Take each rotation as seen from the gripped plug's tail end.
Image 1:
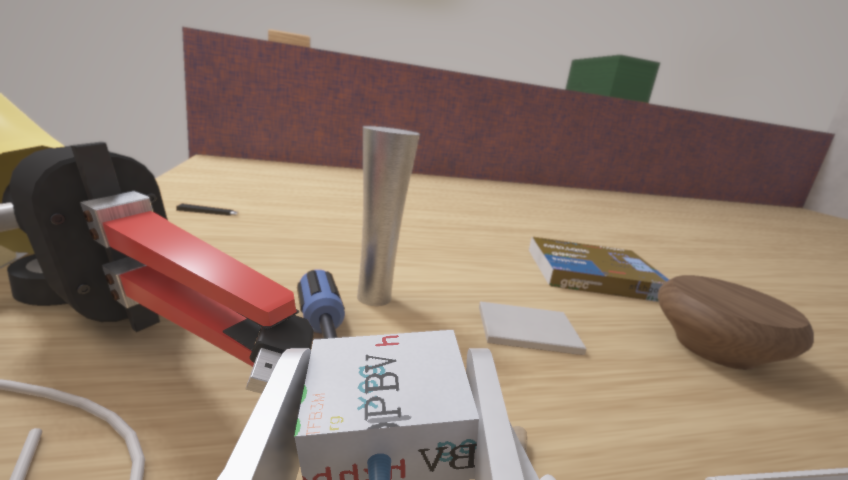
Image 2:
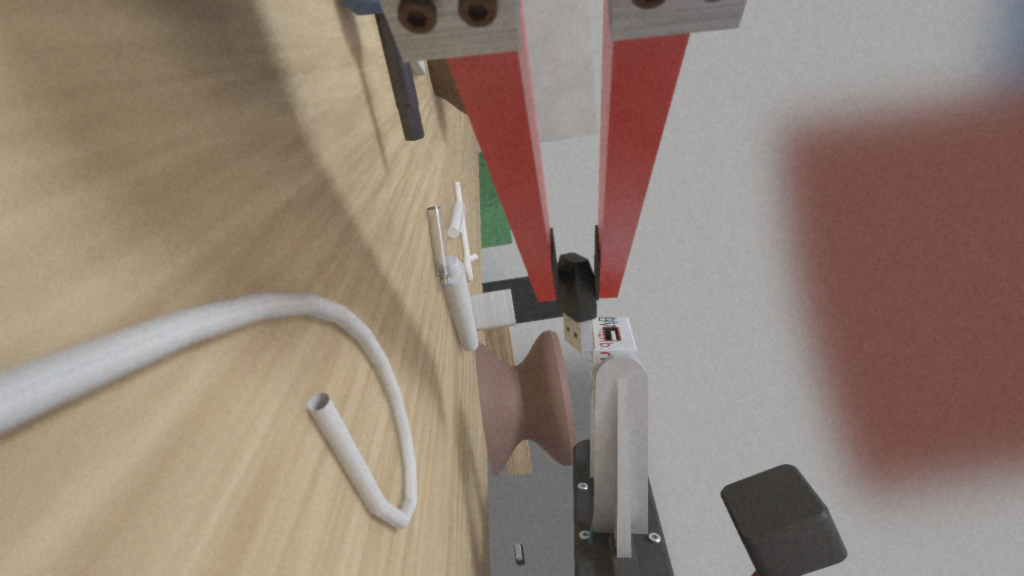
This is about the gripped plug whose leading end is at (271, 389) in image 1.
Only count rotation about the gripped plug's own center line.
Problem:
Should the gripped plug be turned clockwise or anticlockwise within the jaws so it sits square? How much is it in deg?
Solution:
Clockwise, 28 degrees

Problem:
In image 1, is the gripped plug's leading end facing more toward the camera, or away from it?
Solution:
Toward
